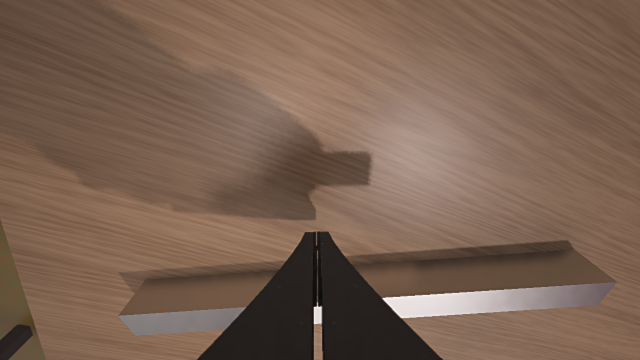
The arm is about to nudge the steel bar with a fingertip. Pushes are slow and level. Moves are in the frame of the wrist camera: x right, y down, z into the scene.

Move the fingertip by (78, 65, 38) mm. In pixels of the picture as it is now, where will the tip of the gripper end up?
(443, 325)

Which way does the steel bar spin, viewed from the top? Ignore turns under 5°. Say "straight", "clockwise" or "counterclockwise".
clockwise
